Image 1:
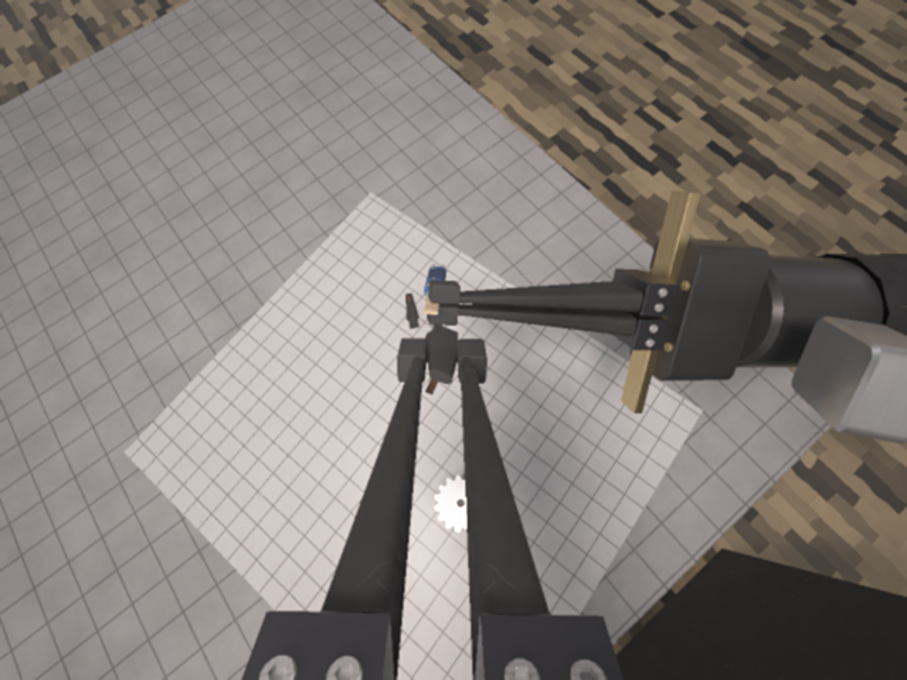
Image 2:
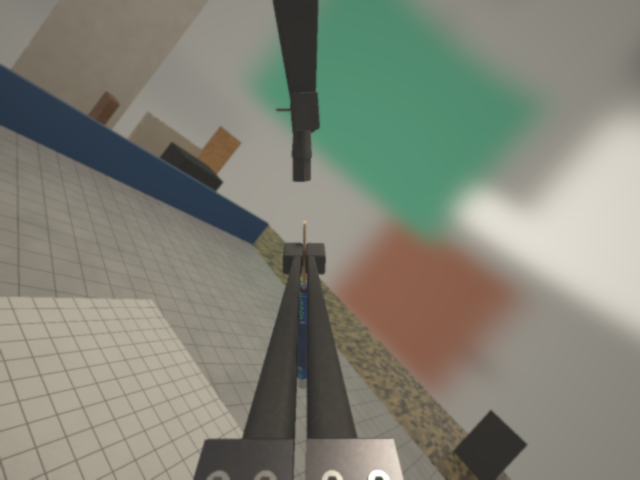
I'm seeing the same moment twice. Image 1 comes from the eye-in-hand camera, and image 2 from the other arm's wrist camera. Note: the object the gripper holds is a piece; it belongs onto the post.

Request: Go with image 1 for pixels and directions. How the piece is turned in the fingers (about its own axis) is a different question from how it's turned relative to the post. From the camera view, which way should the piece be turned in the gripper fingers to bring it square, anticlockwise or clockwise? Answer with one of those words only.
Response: anticlockwise
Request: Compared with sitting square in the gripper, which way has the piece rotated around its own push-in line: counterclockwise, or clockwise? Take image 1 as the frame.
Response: It has rotated clockwise, by 22 degrees.
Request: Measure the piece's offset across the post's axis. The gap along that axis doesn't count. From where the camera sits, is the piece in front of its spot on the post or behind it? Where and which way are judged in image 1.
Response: behind
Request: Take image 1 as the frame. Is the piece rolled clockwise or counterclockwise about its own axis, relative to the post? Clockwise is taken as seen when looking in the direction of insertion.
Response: clockwise
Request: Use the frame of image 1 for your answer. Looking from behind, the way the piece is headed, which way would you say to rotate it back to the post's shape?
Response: Counterclockwise.
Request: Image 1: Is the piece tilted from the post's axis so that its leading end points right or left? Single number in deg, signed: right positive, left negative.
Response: 0
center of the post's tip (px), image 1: x=430, y=312
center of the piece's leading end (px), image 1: x=443, y=332
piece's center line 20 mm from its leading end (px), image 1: x=442, y=351
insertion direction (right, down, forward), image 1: [0.02, -0.34, 0.94]
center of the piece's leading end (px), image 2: x=301, y=181
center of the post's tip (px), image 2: x=304, y=222
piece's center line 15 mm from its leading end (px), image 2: x=302, y=148
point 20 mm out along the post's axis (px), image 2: x=305, y=182
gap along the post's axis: 21 mm
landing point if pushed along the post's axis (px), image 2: x=301, y=224
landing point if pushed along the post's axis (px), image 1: x=444, y=316
